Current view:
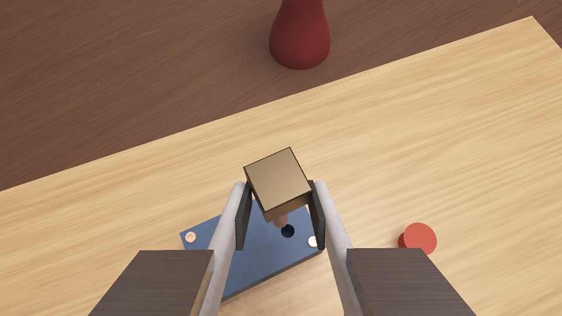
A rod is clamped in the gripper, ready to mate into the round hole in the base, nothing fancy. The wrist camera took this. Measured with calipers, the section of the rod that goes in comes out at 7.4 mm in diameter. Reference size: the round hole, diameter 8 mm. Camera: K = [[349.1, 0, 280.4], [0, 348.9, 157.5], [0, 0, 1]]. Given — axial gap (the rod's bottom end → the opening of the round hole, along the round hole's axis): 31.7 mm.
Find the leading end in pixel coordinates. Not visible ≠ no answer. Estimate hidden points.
(280, 220)
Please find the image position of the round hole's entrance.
(287, 230)
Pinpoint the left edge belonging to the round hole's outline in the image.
(280, 230)
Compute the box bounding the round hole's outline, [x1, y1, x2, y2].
[280, 224, 294, 237]
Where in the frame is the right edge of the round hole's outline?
(294, 230)
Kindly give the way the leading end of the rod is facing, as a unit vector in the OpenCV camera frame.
[0.01, 0.38, 0.93]
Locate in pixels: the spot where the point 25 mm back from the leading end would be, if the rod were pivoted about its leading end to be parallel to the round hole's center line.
(279, 207)
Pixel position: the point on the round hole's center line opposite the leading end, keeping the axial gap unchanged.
(288, 218)
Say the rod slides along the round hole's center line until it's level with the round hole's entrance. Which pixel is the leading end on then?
(280, 233)
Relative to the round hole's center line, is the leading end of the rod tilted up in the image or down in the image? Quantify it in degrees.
1.2 degrees up
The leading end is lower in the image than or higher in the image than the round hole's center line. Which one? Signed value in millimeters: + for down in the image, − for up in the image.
1
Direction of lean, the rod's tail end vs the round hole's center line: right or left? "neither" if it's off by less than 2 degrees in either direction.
neither
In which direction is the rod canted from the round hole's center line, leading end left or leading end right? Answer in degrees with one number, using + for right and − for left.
0.6
